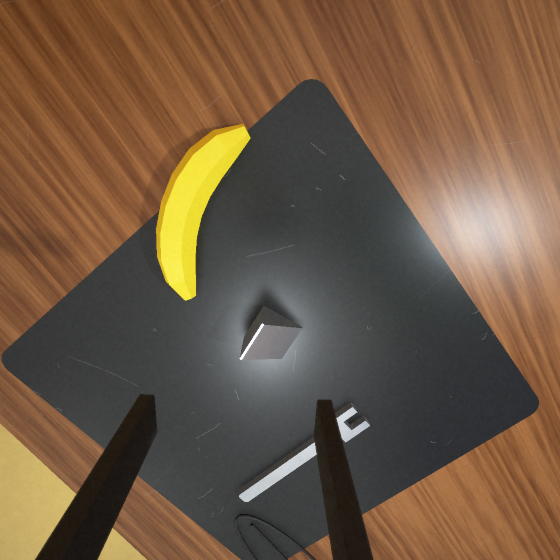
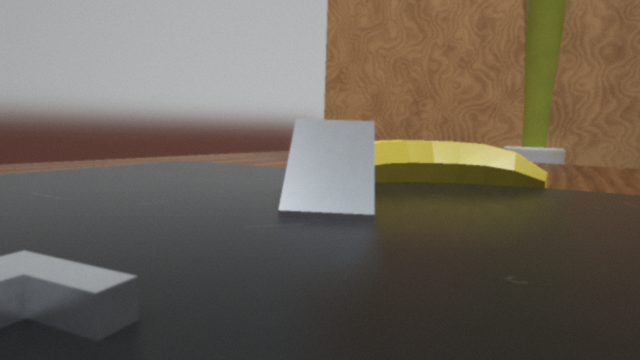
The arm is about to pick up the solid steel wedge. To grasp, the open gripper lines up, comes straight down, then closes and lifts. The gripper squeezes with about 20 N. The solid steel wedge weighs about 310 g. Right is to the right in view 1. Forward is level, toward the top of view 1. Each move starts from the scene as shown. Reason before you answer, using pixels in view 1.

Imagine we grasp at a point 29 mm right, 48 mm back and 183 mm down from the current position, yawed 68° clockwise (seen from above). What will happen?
Open fingertips: (282, 296) and (301, 347)
Their height above the table: 15 mm
Way in: clear.
The fingers overlap it by 8 mm from their tips.
They meet a corner or a slope.
That's too steep for friction to hold.
Answer: It slips out of the fingers as they lift.

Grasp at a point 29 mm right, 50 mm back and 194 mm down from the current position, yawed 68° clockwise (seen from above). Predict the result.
Open fingertips: (281, 294) and (299, 343)
Their height above the table: 5 mm
Way in: clear.
The fingers overlap it by 20 mm from their tips.
They meet a corner or a slope.
That's too steep for friction to hold.
Answer: It slips out of the fingers as they lift.

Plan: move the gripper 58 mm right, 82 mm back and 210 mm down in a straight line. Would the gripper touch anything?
Path of the gripper's tip: (236, 415) to (317, 341)
Height above the table: 199 mm to -11 mm
After 198 mm, a finger hits the solid steel wedge at (279, 337).
Answer: Yes.
